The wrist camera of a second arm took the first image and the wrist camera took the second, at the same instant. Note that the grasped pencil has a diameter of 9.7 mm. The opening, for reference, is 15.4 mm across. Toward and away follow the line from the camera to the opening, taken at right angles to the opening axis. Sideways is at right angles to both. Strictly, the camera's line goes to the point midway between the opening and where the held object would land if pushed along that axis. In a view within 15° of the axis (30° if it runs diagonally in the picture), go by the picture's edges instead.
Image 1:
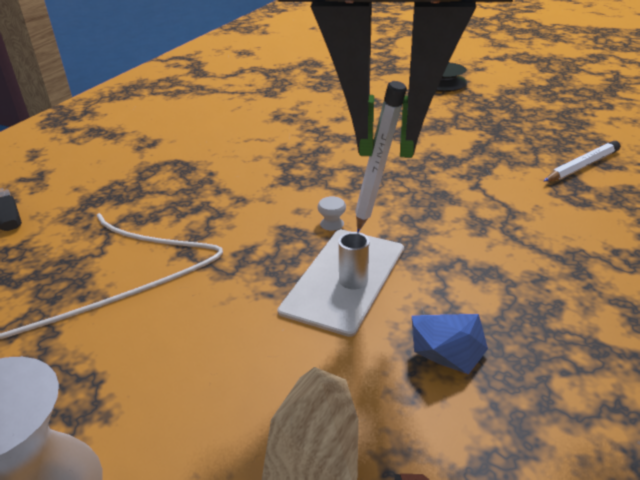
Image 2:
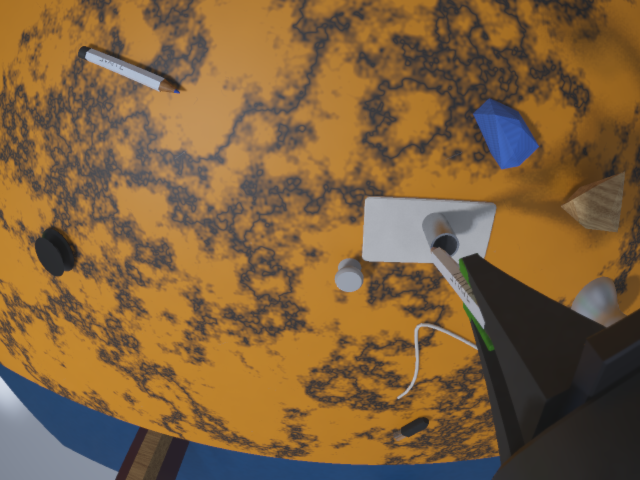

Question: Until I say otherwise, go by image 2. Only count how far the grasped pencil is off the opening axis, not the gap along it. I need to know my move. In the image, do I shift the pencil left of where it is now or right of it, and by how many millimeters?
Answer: Right of it, 8.0 mm
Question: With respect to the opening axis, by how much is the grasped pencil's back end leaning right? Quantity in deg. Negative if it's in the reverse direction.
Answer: 9
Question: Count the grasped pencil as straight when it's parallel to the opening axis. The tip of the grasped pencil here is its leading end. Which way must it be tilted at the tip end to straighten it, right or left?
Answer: right
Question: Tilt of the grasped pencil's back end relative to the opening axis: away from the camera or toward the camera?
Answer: Toward
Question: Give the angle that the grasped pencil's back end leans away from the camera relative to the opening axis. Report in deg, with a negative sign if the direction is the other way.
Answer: -10
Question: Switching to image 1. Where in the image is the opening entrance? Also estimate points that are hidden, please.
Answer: [353, 240]
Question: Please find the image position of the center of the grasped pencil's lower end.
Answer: [358, 232]
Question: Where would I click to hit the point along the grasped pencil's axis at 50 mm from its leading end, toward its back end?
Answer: [376, 164]
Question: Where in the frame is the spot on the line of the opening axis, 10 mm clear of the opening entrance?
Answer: [353, 226]
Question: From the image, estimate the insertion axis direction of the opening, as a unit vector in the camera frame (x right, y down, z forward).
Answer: [0.03, 0.81, 0.58]
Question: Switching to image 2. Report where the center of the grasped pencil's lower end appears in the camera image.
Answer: [431, 247]
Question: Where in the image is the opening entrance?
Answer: [445, 246]
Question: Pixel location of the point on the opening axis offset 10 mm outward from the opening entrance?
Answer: [449, 255]
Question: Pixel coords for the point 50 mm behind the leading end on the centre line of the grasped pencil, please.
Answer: [460, 280]
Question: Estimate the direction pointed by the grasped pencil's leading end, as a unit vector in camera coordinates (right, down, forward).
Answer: [0.05, -0.28, 0.96]
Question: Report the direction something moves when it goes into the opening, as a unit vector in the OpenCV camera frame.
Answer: [0.10, -0.48, 0.87]
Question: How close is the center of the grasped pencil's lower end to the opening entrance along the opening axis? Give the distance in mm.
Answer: 0.3 mm
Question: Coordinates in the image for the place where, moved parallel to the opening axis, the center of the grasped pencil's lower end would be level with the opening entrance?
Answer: [431, 247]
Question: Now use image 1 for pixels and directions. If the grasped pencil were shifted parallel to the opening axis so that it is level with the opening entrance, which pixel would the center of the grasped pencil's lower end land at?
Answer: [358, 232]
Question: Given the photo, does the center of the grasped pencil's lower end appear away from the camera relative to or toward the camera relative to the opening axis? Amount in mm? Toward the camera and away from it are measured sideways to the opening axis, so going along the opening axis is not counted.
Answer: Away, 8.4 mm
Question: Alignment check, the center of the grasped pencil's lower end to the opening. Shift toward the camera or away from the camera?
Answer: Toward
